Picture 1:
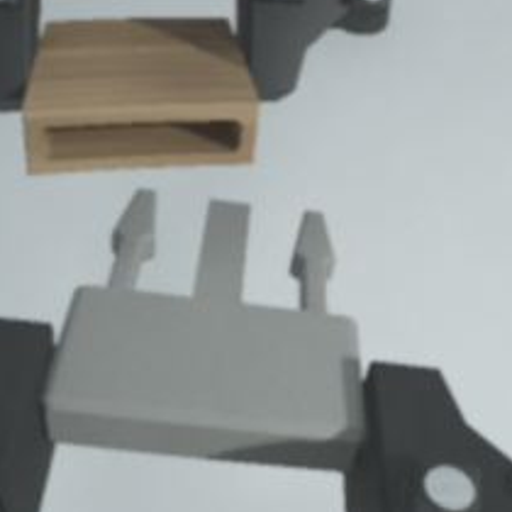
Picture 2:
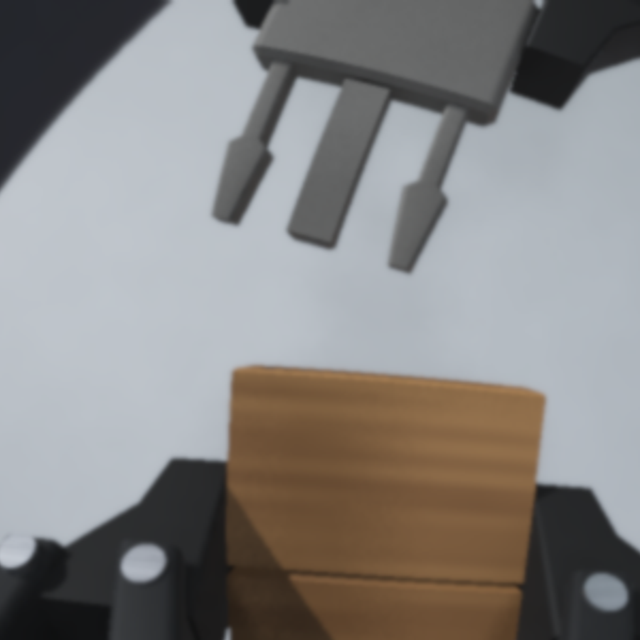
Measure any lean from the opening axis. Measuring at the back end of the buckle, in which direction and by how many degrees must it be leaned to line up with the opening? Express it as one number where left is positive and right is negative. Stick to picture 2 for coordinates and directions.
+12°
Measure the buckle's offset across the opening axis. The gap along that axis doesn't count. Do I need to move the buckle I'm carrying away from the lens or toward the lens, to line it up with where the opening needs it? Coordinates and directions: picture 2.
I need to move it toward the lens.
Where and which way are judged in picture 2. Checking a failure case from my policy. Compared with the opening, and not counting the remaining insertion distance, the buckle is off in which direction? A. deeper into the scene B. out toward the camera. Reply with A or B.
A
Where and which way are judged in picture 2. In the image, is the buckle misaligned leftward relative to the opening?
Yes
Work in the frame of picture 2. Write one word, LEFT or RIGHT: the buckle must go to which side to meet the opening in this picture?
RIGHT
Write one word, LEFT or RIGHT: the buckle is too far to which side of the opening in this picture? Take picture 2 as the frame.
LEFT
